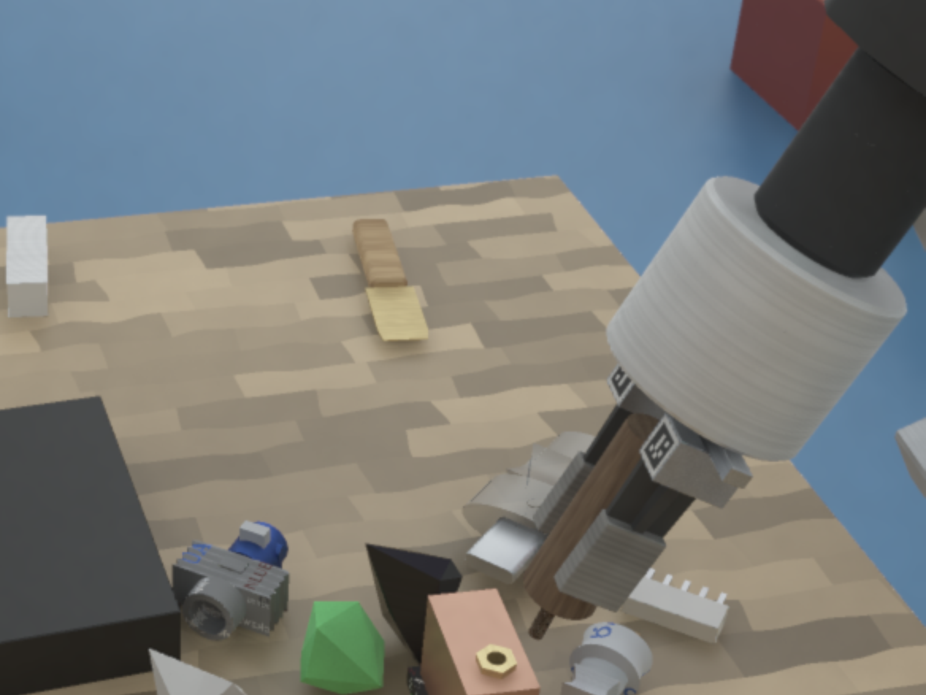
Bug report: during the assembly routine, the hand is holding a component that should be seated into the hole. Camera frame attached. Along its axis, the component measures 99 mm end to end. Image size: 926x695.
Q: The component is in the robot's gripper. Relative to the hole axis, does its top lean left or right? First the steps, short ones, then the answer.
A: Leading end at [535, 634]
50 mm back along its center line: [591, 535]
If it were straight, that would be at [550, 526]
The difference has a component of 41.2 px right
At about 2.91 px/mm, that's 41.2 / 2.91 = 14.2 mm
Its top leans asin(14.2 / 50) = 16° that way, so its leading end points left
Answer: Right
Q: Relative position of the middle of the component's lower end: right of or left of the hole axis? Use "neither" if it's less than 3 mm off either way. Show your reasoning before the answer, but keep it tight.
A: Leading end at [535, 634], hole at [496, 658]
Gap along the axis ≈ 13.7 mm
Pushed straight in, it lands at [531, 662]
Its miss has a component of 34.8 px right
Scale that way ≈ 2.74 px/mm
Offset = 34.8 / 2.74 = 12.7 mm
Answer: Right
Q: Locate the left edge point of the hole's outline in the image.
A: [486, 656]
